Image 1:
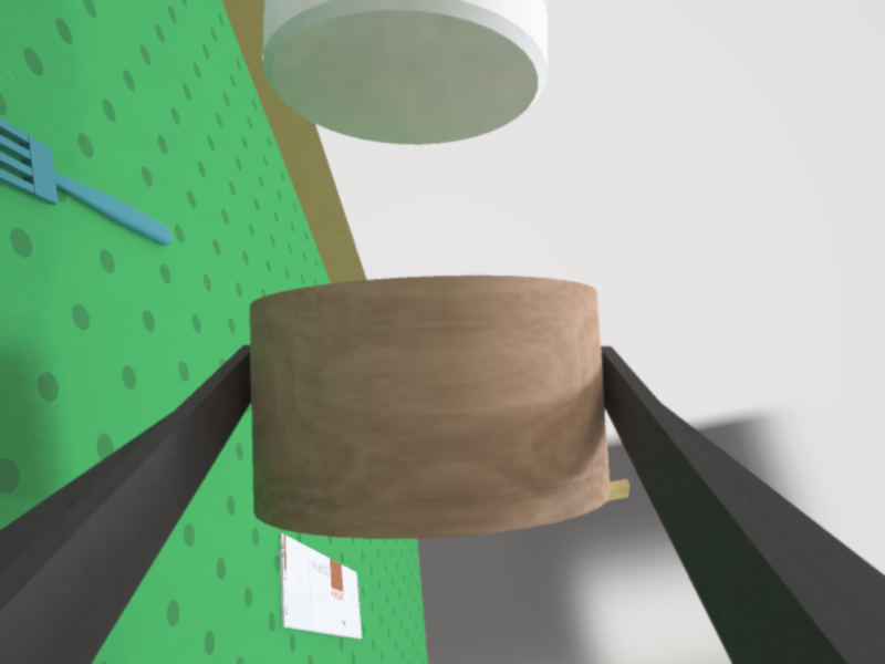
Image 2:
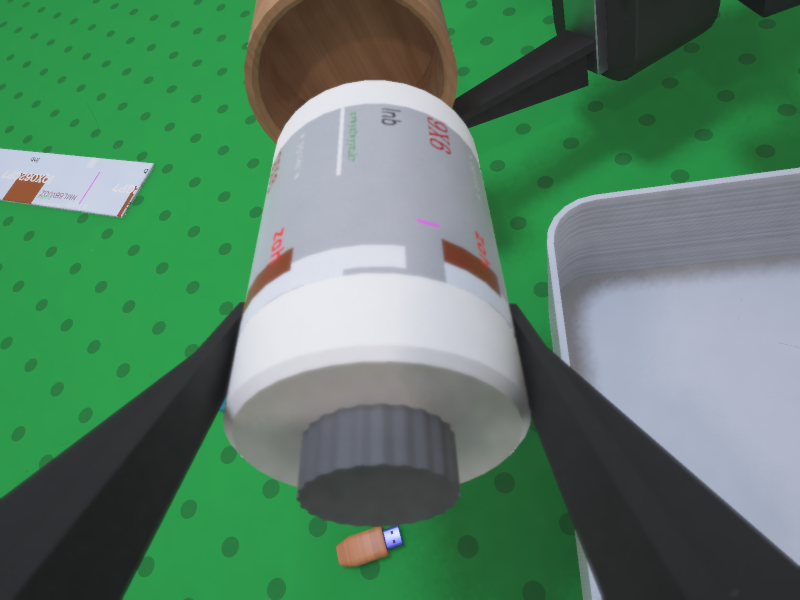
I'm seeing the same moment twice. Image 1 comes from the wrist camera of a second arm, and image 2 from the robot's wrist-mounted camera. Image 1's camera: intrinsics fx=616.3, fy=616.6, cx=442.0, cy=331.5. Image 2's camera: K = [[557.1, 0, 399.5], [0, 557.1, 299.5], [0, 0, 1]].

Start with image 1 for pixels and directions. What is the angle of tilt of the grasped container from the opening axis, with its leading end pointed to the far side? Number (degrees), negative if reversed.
-1
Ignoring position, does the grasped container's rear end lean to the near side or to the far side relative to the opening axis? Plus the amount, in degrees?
1° to the far side
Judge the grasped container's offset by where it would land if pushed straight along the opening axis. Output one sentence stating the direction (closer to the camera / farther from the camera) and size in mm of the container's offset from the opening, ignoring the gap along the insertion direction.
The container is 6.3 mm closer to the camera.
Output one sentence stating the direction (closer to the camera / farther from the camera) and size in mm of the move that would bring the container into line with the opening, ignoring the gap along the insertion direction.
Move it 6.3 mm farther from the camera.
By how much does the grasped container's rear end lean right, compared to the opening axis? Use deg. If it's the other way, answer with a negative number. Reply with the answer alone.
3
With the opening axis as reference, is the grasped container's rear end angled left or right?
right
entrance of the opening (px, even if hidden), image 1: [424, 304]
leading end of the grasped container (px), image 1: [406, 91]
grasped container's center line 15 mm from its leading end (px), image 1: [407, 29]
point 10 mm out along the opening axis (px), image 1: [423, 262]
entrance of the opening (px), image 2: [352, 89]
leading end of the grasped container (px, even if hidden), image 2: [376, 172]
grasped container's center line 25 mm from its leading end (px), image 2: [377, 225]
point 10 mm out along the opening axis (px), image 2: [353, 105]
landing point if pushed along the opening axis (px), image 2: [370, 88]
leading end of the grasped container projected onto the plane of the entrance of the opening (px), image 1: [415, 301]
